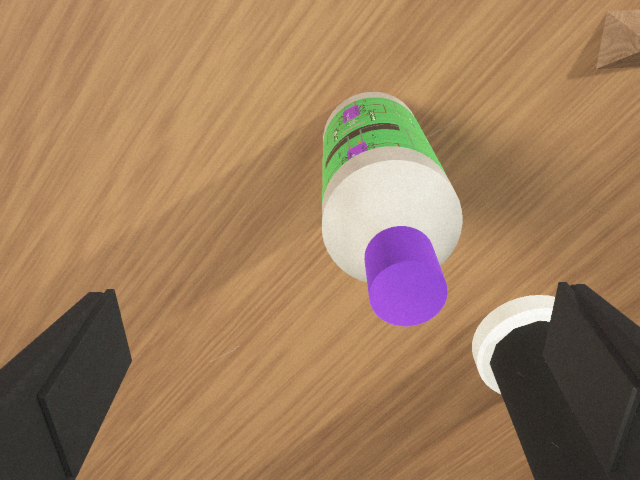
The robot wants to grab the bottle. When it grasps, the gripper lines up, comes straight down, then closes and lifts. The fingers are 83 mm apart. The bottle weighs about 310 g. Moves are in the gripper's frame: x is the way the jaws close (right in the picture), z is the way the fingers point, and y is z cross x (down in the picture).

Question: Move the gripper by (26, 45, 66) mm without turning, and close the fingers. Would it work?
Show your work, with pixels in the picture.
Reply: Open fingertips: (289, 313) and (533, 309)
Their height above the table: 189 mm
Way in: clear.
Between the pads: nothing. They close 9 mm short of it.
Answer: No

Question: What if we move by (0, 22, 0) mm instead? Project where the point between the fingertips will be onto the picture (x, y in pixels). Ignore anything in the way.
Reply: (336, 404)

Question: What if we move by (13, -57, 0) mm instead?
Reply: (422, 4)

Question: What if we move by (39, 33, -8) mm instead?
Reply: (521, 469)
